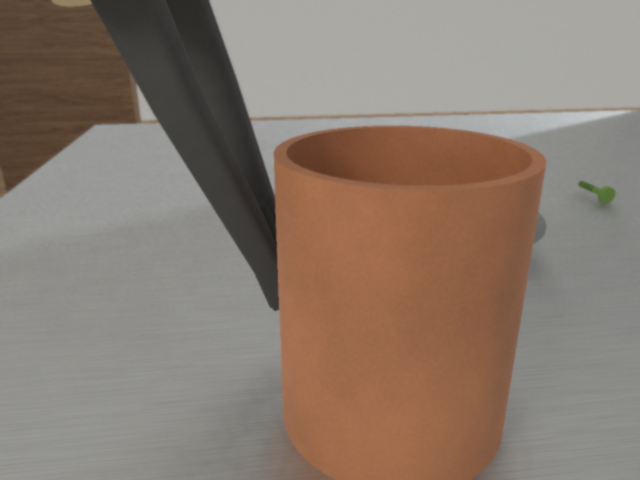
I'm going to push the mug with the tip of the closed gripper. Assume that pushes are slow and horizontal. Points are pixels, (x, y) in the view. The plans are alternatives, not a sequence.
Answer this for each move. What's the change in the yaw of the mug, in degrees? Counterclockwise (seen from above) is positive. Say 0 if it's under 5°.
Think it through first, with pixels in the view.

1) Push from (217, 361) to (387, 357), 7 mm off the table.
Center of mass: (405, 301)
Looking along the push, its line passes 16 mm left of the center of mass.
Pushing on the left turns it clockwise.
Answer: -16

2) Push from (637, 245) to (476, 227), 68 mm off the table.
Center of mass: (405, 301)
The line of the push goes through the center of mass.
That leaves almost no lever to turn it.
Answer: 0

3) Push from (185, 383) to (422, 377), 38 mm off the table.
Center of mass: (405, 301)
Looking along the push, its line passes 39 mm right of the center of mass.
Pushing on the right turns it counterclockwise.
Answer: 30
